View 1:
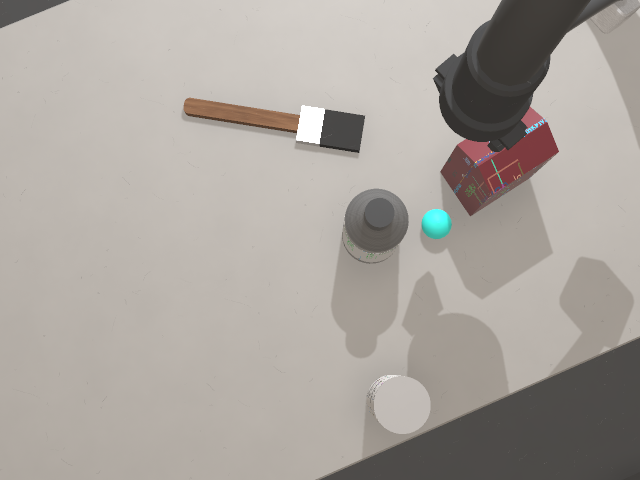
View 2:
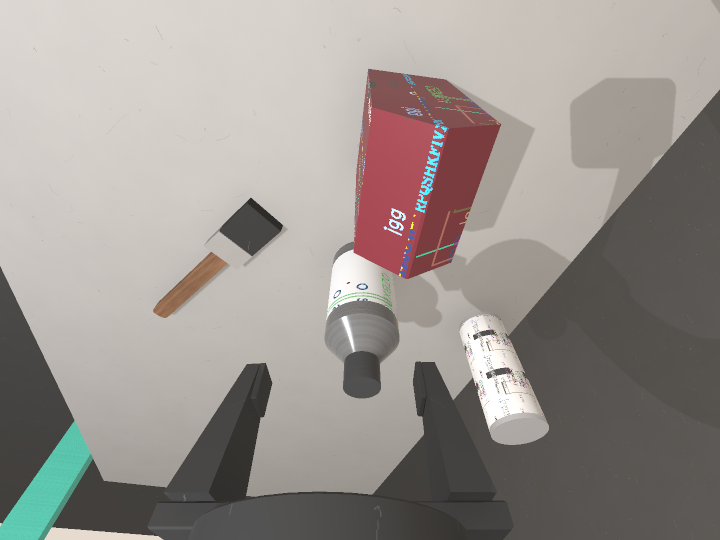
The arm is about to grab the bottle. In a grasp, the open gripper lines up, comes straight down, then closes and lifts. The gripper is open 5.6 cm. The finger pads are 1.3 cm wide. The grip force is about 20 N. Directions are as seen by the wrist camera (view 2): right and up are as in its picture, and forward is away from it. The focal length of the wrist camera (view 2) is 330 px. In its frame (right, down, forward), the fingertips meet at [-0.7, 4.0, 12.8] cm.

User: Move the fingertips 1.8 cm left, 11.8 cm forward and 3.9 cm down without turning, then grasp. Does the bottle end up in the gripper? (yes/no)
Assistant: no

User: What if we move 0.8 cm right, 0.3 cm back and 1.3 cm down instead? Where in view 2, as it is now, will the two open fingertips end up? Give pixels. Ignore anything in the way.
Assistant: [288, 409] and [436, 408]

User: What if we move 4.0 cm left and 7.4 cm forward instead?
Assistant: [237, 334] and [328, 333]

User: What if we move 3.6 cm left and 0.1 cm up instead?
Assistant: [177, 369] and [320, 368]

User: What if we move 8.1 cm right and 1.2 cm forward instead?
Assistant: [467, 363] and [600, 361]
